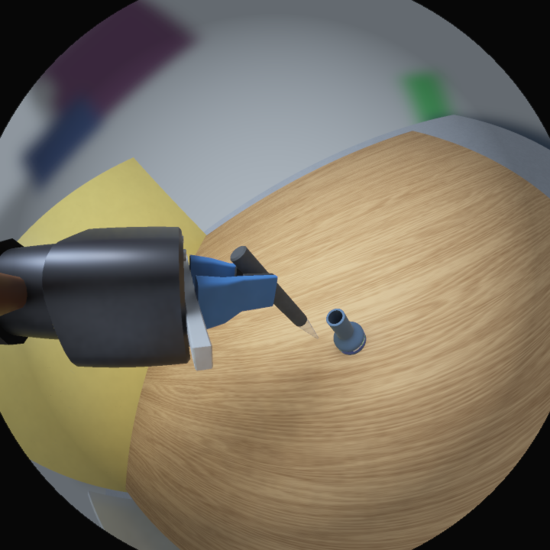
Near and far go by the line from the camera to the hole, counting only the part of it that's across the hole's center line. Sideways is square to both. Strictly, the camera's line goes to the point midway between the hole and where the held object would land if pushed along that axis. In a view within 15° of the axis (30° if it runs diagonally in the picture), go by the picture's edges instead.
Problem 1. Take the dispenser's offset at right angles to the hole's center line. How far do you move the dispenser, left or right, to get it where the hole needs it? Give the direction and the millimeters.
26.0 mm right

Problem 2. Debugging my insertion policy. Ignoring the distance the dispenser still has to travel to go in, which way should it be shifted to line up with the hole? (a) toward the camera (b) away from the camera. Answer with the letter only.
b
